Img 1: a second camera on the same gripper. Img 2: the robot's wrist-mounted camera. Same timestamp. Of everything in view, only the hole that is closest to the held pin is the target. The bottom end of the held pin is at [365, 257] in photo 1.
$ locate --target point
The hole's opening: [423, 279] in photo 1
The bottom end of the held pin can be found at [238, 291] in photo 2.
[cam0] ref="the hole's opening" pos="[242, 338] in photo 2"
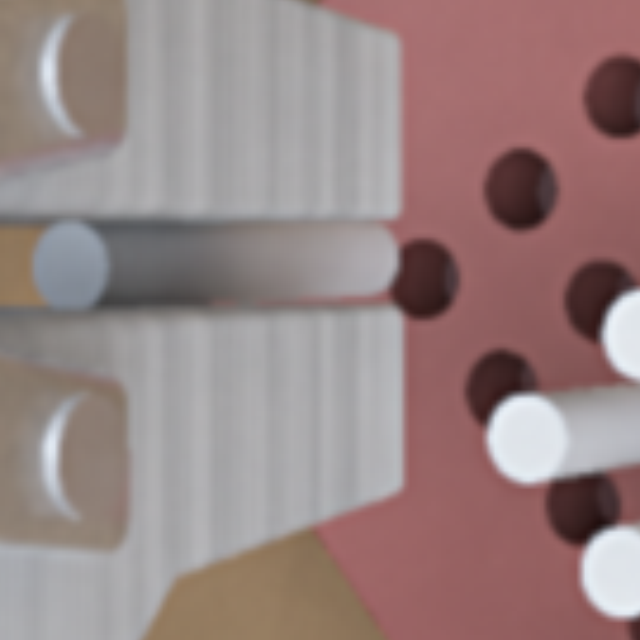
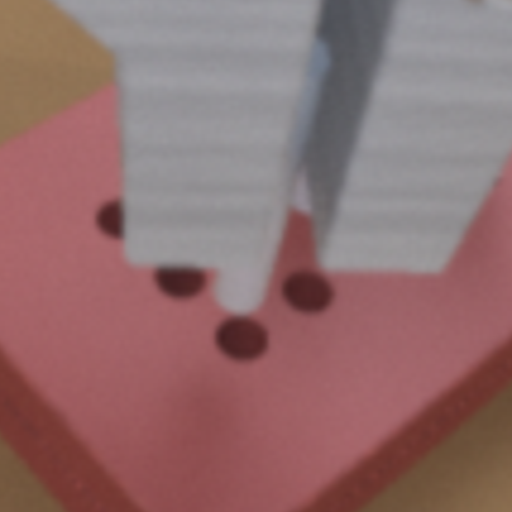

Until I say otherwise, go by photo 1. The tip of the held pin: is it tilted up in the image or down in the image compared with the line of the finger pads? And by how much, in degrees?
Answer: Up, 1 degree
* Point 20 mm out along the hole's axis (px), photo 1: [226, 284]
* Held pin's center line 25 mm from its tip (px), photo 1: [87, 266]
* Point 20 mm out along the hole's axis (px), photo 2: [282, 182]
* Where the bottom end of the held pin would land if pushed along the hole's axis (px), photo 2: [227, 337]
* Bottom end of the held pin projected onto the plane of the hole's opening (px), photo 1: [424, 257]
